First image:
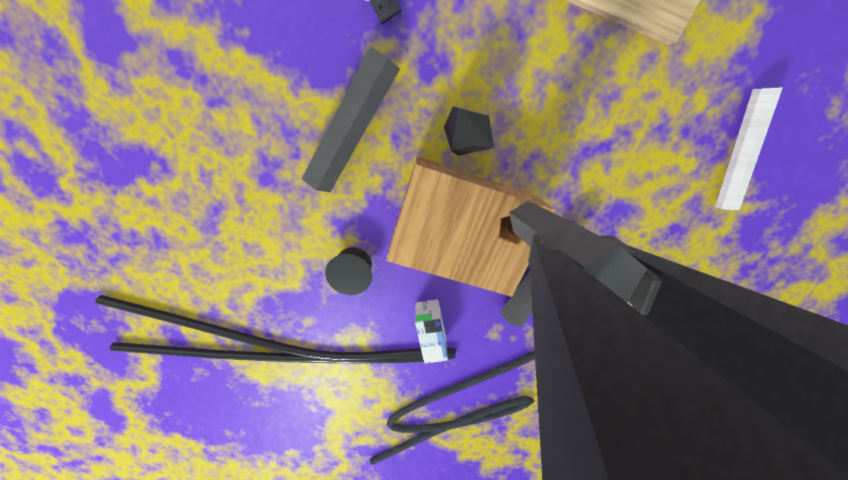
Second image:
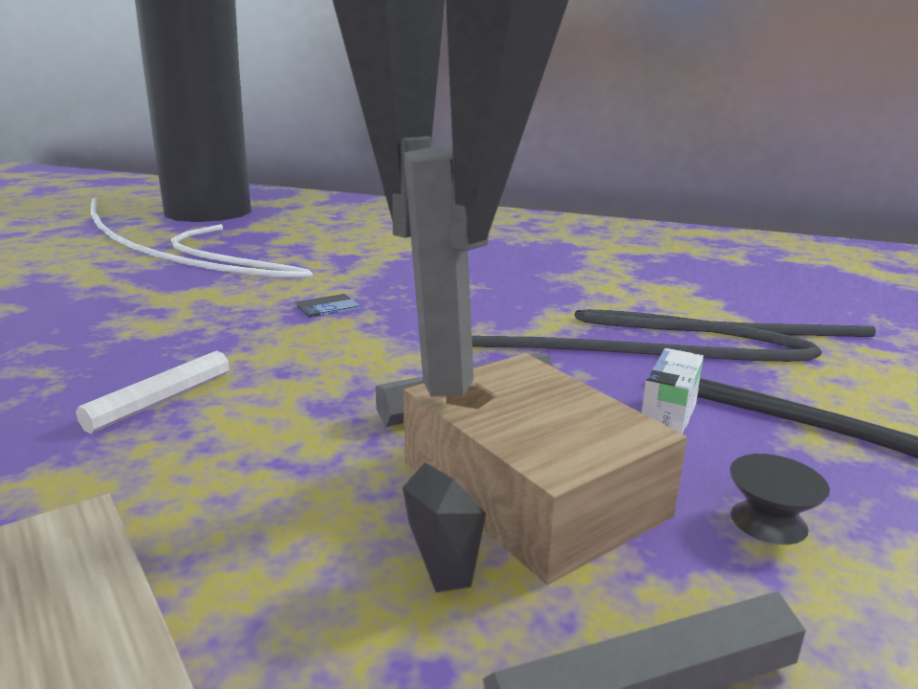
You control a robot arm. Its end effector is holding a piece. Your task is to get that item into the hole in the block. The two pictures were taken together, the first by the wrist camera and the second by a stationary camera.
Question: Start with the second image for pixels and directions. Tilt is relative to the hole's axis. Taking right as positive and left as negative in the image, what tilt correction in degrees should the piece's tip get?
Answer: -3.6°

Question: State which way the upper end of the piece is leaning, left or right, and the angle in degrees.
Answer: Left, 3.6 degrees

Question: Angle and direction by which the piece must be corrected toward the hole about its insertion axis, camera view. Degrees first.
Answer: 16.1° clockwise

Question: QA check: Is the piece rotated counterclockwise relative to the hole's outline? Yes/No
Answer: Yes

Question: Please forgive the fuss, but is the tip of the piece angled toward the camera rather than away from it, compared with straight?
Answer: No

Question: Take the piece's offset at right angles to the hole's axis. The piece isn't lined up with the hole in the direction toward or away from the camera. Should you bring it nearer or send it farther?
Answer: Farther

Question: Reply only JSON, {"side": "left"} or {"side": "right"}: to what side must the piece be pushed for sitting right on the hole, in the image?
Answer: {"side": "right"}

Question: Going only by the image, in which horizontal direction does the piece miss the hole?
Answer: Leftward
